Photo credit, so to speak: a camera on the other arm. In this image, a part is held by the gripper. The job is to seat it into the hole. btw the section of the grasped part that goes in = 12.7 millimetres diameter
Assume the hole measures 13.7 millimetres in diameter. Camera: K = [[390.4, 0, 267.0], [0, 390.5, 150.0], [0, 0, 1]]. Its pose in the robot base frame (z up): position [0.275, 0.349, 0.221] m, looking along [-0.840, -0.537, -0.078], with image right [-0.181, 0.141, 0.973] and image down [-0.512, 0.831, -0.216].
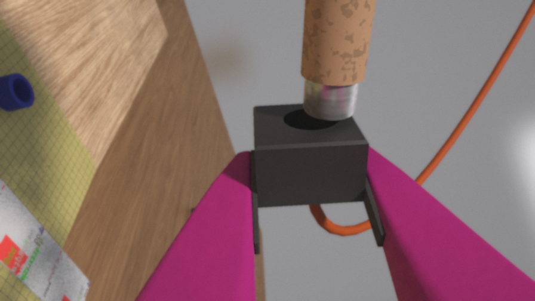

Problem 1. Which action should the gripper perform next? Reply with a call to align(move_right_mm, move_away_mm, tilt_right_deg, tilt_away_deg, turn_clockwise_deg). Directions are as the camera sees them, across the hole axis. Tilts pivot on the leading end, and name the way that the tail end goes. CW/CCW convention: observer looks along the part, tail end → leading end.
align(-4.3, -1.0, -4, 3, 0)
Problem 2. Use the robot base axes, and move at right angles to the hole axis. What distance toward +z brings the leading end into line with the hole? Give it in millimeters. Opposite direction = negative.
-4
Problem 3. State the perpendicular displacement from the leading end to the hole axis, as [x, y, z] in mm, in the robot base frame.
[0.8, -0.2, -4.3]
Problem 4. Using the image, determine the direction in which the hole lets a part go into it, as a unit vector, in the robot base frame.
[-0.85, 0.49, -0.19]
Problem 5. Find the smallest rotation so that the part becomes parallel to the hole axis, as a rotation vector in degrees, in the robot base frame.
[2, 2, -3]
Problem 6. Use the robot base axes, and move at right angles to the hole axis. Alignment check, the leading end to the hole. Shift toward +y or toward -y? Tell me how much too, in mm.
0 mm
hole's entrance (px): (310,118)
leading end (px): (328,109)
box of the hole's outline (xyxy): [283, 108, 338, 130]
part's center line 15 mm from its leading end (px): (334,49)
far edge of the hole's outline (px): (311,108)
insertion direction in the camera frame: [0.04, 0.88, 0.46]
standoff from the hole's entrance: 2 mm
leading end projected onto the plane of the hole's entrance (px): (328,117)
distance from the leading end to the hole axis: 4 mm
